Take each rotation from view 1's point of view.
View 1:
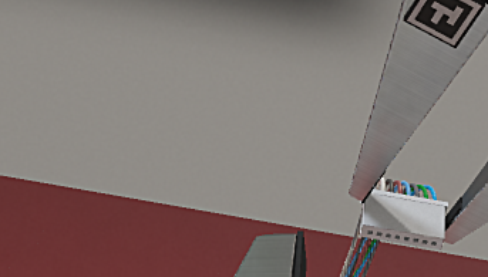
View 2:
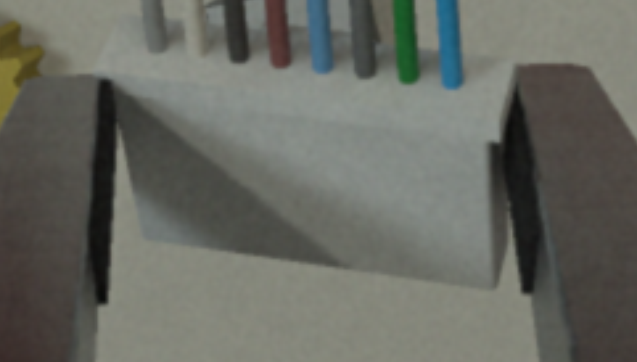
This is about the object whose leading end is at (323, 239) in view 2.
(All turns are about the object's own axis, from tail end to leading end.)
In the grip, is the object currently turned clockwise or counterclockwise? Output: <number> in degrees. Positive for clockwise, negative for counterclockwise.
-17
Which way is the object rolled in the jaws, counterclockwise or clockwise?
counterclockwise
